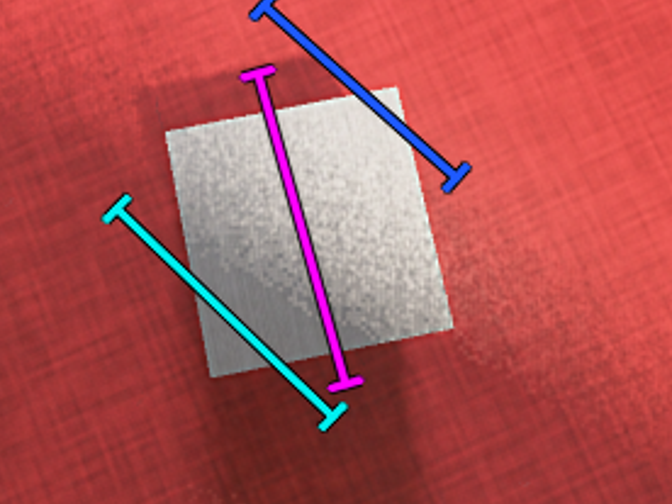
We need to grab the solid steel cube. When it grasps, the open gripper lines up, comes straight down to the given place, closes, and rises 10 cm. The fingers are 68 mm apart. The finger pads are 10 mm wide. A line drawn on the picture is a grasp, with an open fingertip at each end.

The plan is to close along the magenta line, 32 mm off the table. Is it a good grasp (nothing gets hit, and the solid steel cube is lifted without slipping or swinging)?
Yes
